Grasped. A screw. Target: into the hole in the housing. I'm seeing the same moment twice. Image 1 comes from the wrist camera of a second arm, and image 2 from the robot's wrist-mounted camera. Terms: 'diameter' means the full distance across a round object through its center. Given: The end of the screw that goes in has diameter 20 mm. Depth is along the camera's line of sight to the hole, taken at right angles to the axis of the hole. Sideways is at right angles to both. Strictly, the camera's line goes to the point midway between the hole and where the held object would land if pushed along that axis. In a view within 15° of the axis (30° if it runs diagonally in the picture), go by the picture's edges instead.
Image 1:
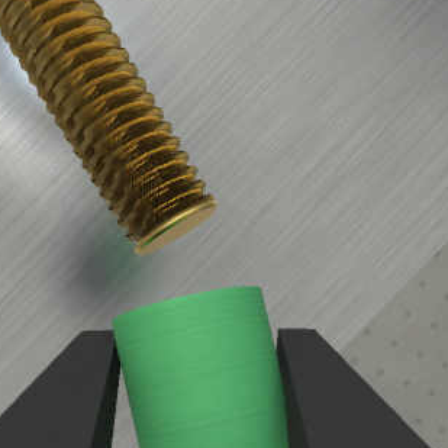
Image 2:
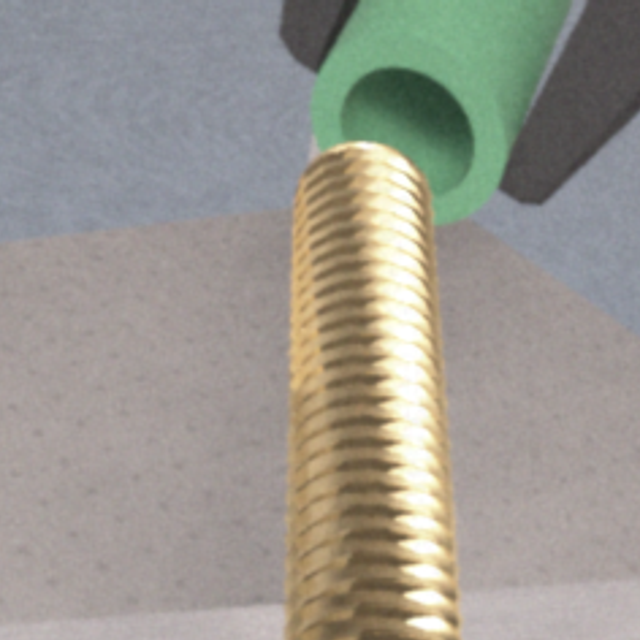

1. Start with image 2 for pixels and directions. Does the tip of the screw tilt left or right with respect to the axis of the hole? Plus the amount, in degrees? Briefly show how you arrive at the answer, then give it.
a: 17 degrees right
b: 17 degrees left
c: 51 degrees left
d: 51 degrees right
Tip at (362, 201)
50 mm back along its center line: (369, 472)
If it were straight, that would be at (233, 459)
The difference has a component of 125.9 px right
At about 8.42 px/mm, that's 125.9 / 8.42 = 15.0 mm
Its rear end leans asin(15.0 / 50) = 17° that way, so its tip points left
=> b
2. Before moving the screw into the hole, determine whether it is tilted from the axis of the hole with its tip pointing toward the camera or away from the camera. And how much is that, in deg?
away, 8 degrees
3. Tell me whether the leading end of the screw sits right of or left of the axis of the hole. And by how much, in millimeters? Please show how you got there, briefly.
Tip at (362, 201), hole at (407, 136)
Gap along the axis ≈ 15.3 mm
Pushed straight in, it lands at (394, 136)
Its miss has a component of 10.9 px left
Scale that way ≈ 6.94 px/mm
Offset = 10.9 / 6.94 = 1.6 mm
=> left, 1.6 mm
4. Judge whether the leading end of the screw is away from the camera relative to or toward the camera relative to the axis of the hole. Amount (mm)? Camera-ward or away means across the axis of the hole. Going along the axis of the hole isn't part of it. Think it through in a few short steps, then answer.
Image 2: tip at (362, 201), hole at (407, 136)
Image 1: tip at (178, 231), hole at (186, 306)
Let g be the gap along the axis, d the offset away from image 2's camera, and s the offset to the right in image 2
s ≈ -1.6 mm
In image 2 it looks 10.3 mm out along the axis: 0.61 g + 0.79 d + 0.01 s = 10.3
In image 1 it looks 15.1 mm out along the axis: 0.99 g - 0.12 d - 0.02 s = 15.1
Solving: g = 15.4 mm, d = 1.2 mm
=> away, 1.2 mm
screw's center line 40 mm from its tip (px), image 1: (72, 56)
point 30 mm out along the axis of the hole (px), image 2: (342, 268)
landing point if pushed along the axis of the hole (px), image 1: (195, 305)
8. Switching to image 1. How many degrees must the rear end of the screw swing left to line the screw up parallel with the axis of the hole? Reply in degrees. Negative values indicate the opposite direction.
-18
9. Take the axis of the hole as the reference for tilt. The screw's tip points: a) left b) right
b
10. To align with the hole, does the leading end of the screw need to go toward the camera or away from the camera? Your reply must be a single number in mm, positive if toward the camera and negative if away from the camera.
0.9
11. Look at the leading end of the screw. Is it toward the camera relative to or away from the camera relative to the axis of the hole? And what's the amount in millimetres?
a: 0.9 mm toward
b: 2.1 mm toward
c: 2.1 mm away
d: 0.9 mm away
d
